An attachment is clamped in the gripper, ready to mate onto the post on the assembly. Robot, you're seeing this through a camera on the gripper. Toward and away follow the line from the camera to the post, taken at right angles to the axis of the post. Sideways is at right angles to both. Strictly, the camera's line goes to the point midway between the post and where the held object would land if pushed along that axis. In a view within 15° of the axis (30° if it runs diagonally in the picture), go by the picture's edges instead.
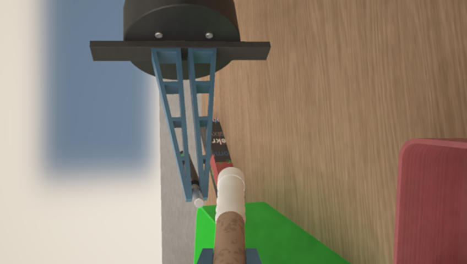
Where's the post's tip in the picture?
(199, 203)
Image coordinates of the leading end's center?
(231, 178)
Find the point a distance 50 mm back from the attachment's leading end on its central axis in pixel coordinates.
(229, 243)
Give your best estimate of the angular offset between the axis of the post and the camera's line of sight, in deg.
21°
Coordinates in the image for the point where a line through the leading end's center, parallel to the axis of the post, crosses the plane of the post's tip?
(220, 163)
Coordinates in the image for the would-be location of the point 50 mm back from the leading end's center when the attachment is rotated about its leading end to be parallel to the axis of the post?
(259, 220)
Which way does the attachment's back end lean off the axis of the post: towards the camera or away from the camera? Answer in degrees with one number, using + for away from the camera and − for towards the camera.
4
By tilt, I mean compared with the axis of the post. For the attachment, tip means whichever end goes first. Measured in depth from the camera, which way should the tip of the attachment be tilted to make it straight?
Away from the camera
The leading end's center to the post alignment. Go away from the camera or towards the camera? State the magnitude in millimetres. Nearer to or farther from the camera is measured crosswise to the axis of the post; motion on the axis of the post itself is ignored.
away, 15.3 mm
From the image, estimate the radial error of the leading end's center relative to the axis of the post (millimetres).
24.9 mm
